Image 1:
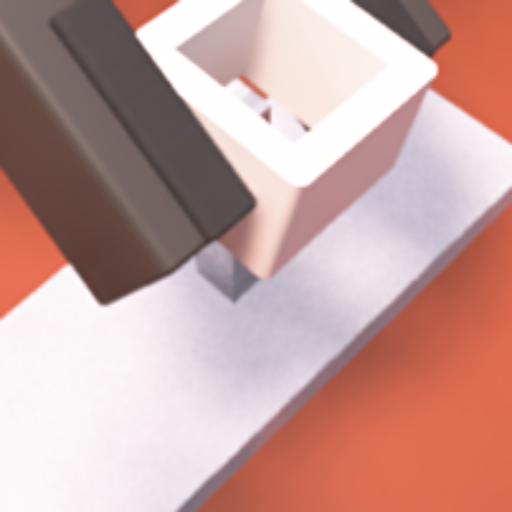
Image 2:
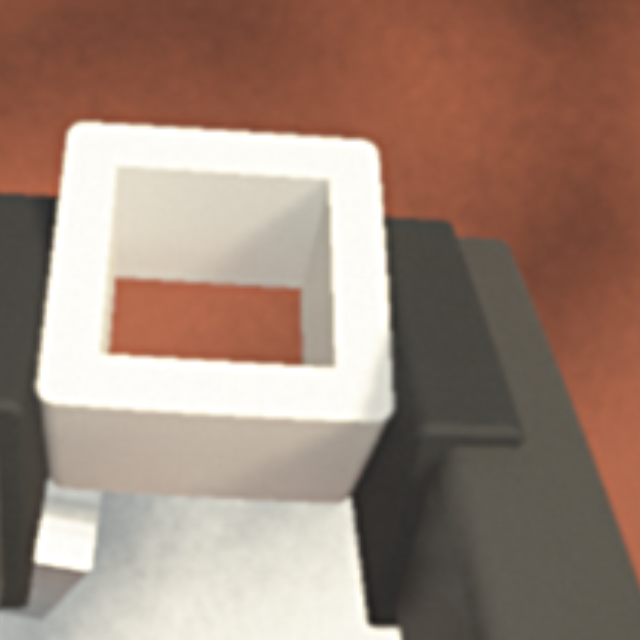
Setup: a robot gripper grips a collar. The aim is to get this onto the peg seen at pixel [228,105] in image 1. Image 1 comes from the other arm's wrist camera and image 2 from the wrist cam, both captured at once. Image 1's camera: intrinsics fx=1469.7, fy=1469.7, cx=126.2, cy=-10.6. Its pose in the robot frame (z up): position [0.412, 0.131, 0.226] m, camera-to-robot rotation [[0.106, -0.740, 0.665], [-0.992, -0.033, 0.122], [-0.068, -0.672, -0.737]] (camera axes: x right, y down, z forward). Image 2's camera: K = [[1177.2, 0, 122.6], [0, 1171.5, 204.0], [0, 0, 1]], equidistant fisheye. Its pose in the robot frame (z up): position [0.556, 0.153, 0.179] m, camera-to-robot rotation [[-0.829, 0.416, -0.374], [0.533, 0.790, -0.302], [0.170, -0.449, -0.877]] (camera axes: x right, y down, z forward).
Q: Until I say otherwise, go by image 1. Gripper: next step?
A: Swing the collar's top 11.9° left and 2.6° closer to the camera, pivoting on its lower end. Turn it 3.2° clockwise, as seen from its top. Shift the collar 17.1 mm farther from the camera. Then push it straight on.
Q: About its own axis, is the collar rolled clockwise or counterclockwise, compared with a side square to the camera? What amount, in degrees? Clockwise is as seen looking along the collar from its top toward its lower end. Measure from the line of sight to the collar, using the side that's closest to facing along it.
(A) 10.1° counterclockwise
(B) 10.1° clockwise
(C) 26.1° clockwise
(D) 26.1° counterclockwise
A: C
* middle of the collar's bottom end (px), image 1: [250, 153]
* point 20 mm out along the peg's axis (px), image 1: [225, 7]
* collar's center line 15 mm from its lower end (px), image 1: [277, 72]
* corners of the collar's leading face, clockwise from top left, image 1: [99, 143], [238, 40], [398, 163], [265, 284]
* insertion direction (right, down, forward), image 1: [0.07, 0.67, 0.74]
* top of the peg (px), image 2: [54, 522]
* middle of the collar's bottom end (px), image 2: [205, 365]
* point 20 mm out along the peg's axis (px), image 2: [83, 473]
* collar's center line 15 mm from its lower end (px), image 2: [218, 279]
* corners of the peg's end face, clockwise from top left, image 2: [19, 474], [101, 489], [89, 570], [5, 555]
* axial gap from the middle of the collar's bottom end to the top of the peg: 12.6 mm
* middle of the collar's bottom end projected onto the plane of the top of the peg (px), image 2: [176, 406]
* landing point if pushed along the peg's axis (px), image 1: [251, 212]
